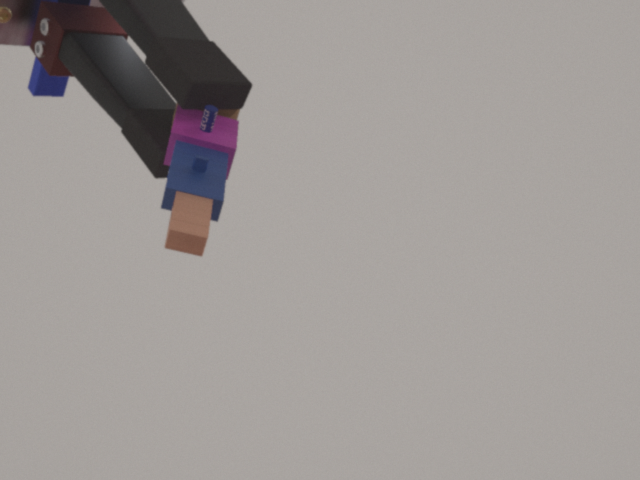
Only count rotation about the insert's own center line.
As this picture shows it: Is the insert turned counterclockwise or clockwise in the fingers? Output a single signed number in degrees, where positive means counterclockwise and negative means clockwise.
+6

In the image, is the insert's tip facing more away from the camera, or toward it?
toward
